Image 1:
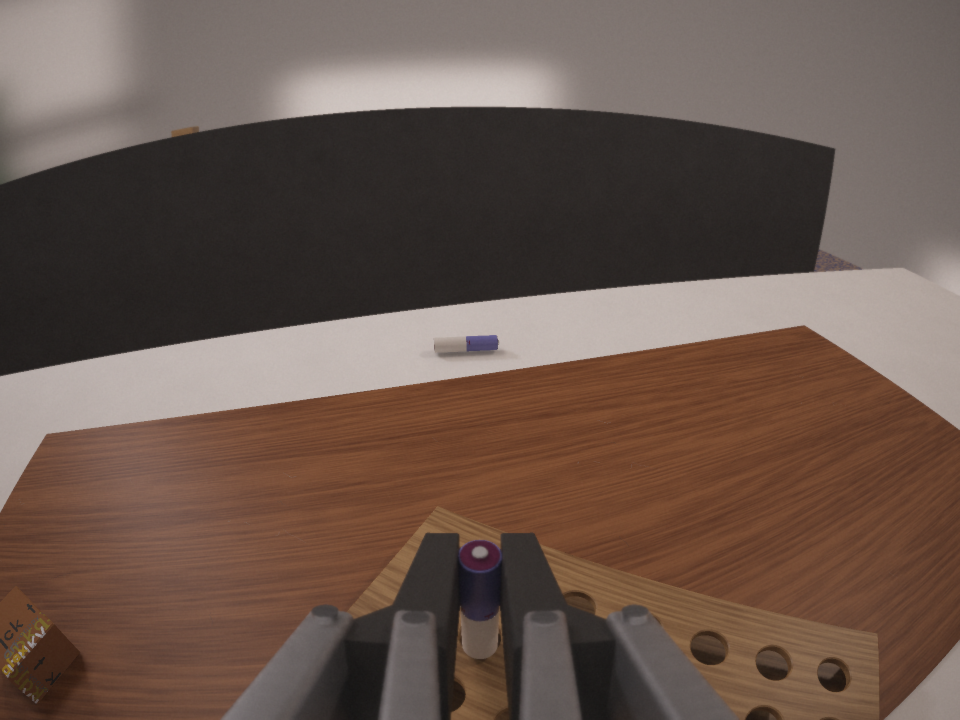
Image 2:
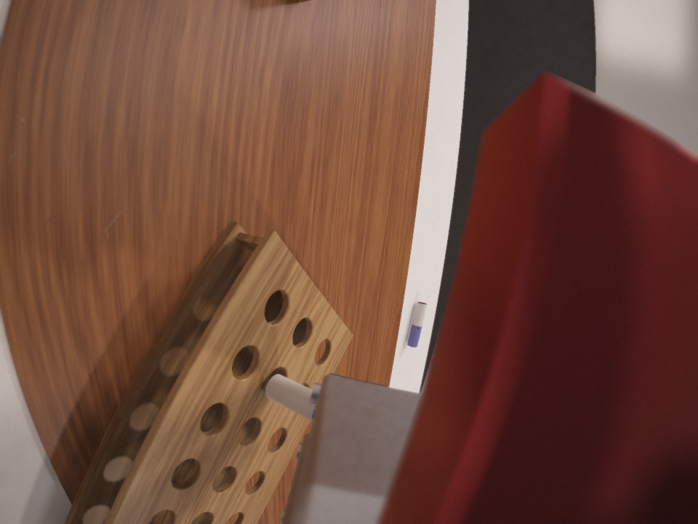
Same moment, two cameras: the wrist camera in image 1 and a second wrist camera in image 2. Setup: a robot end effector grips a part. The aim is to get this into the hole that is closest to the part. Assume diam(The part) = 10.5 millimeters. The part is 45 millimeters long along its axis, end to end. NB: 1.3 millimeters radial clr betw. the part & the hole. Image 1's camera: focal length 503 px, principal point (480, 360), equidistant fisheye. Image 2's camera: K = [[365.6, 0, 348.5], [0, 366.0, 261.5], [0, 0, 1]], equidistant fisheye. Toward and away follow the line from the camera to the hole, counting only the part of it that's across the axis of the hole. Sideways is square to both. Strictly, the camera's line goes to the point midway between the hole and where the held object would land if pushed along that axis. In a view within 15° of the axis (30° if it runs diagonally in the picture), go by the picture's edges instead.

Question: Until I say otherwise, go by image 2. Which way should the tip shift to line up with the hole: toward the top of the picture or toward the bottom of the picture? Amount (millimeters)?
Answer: up, 1.9 mm

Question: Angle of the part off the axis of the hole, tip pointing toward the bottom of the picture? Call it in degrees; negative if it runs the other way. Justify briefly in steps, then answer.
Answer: Tip at (273, 386)
10 mm back along its center line: (293, 396)
If it were straight, that would be at (293, 396)
The difference has a component of 0.1 px toward the top of the picture
At about 2.63 px/mm, that's 0.1 / 2.63 = 0.0 mm
Its back end leans asin(0.0 / 10) = 0° that way
Final answer: 0

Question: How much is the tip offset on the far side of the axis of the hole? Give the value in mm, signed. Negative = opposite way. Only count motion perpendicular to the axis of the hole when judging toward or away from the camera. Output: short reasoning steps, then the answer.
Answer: Image 2: tip at (273, 386), hole at (276, 382)
Image 1: tip at (479, 644), hole at (480, 635)
Let g be the gap along the axis, d the offset away from image 2's camera, and s the offset downward in image 2
s ≈ 1.9 mm
In image 2 it looks -0.5 mm out along the axis: 0.84 g + 0.54 d = -0.5
In image 1 it looks -3.0 mm out along the axis: 0.5 g + 0.78 d - 0.37 s = -3.0
Solving: g = 2.2 mm, d = -4.4 mm
Final answer: -4.4

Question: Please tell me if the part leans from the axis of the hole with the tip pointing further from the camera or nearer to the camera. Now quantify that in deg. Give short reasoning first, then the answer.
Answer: Tip at (273, 386)
10 mm back along its center line: (293, 396)
If it were straight, that would be at (293, 396)
The difference has a component of 0.1 px further from the camera
At about 1.33 px/mm, that's 0.1 / 1.33 = 0.1 mm
Its back end leans asin(0.1 / 10) = 1° that way, so its tip points nearer to the camera
Final answer: nearer, 1°

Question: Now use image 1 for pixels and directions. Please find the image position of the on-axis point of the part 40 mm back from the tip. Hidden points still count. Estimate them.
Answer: (480, 565)

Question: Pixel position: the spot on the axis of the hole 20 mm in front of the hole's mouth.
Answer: (480, 600)

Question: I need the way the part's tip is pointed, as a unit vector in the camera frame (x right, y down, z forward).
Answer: [0.00, 0.88, 0.47]

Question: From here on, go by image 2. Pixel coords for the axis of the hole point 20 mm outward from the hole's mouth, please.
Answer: (317, 402)

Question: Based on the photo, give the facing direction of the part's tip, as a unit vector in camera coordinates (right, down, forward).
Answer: [-0.86, -0.21, 0.47]

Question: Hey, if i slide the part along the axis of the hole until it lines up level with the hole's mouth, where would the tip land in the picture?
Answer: (269, 383)

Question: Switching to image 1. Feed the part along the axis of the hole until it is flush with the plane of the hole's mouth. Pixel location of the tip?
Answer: (479, 648)
